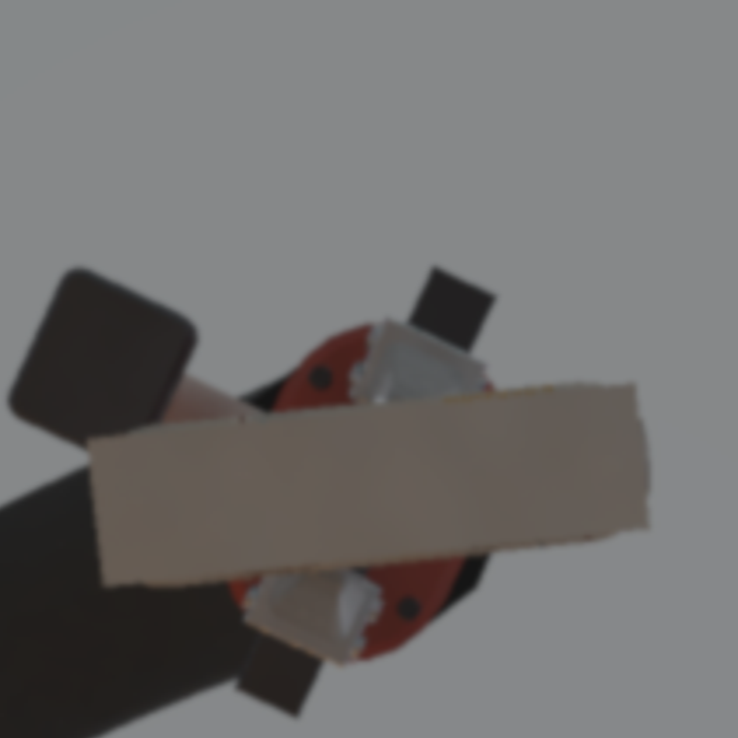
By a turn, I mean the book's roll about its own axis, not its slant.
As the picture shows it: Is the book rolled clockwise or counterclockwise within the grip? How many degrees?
Counterclockwise, 31 degrees
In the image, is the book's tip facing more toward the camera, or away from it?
Toward
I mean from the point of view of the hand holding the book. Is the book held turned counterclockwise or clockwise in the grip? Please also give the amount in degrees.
Clockwise, 31 degrees
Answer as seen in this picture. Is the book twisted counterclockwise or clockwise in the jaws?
Counterclockwise
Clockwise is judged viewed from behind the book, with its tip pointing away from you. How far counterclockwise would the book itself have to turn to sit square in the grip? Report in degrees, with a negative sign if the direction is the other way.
31
